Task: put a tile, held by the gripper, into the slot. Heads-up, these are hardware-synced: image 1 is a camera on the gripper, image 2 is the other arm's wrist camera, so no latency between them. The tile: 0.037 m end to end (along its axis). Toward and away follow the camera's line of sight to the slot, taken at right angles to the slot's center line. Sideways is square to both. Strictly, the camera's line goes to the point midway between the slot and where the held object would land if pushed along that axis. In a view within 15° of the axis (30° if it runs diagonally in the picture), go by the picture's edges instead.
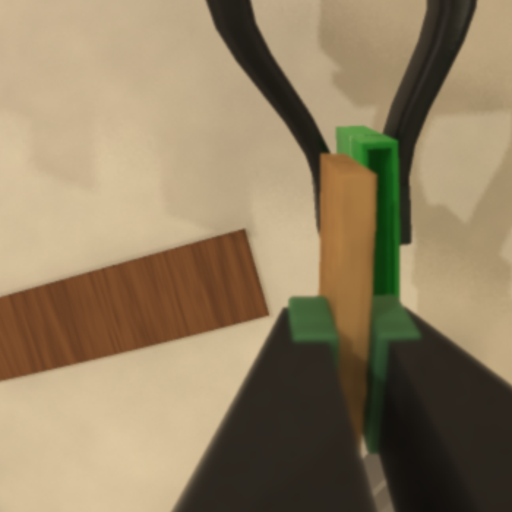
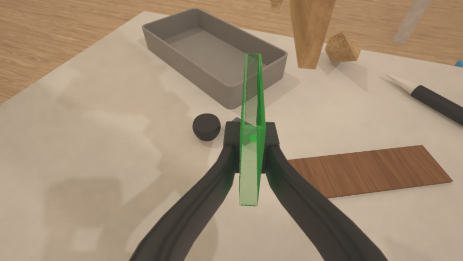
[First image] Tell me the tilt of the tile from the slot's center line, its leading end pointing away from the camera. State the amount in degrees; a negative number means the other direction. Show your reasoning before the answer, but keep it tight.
If it were straight, the tile would be seen about 22° from end-on
It's seen about 19° from end-on
Its tail end leans 22 - 19 = 3° nearer to the camera, so its leading end points further from the camera
=> 3
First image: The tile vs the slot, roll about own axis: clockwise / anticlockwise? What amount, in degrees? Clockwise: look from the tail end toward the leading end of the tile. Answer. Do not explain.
Clockwise, 4°
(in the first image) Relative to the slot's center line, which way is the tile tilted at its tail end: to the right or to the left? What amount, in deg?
0°
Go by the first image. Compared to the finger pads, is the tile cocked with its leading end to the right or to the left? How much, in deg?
Right, 2°
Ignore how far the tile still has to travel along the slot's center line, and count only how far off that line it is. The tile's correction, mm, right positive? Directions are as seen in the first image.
13.0 mm
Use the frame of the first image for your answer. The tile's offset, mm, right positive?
-13.0 mm
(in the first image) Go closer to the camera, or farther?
Farther.
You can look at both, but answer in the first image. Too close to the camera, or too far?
Too close.
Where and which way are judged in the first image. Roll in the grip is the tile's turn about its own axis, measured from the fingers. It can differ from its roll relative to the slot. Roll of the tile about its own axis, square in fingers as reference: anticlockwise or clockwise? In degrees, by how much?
0°
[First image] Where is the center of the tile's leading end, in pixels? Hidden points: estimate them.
(329, 306)
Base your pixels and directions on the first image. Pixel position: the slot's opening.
(383, 277)
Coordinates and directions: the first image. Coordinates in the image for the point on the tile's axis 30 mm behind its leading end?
(345, 369)
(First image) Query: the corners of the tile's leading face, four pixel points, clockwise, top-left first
(321, 153), (345, 153), (334, 436), (313, 436)
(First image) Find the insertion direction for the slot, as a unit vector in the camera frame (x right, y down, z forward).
[0.00, -0.25, 0.97]
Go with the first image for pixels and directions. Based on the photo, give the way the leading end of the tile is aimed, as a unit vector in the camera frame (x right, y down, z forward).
[0.03, -0.20, 0.98]
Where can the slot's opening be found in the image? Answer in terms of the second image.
(253, 81)
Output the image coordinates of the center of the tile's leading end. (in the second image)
(298, 29)
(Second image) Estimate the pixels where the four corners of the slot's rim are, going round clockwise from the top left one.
(247, 54), (258, 54), (261, 125), (244, 124)
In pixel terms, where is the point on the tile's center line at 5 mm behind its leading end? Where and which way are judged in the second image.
(302, 14)
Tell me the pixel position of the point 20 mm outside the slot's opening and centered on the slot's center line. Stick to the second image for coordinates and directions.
(255, 33)
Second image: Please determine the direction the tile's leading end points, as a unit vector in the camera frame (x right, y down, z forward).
[-0.01, 0.73, 0.68]
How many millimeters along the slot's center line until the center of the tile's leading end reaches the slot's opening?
22.5 mm
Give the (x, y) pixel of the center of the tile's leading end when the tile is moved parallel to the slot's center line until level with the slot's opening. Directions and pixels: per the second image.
(289, 85)
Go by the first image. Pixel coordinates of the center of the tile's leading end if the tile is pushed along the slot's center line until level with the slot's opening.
(318, 270)
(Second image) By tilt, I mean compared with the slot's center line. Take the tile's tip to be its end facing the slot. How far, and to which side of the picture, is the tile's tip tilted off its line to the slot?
2° to the left
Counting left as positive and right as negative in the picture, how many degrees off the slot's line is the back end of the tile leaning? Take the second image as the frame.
-2°
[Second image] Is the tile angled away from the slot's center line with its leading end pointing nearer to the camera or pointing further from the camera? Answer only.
Further
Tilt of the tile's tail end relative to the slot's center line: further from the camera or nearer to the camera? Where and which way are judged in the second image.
Nearer
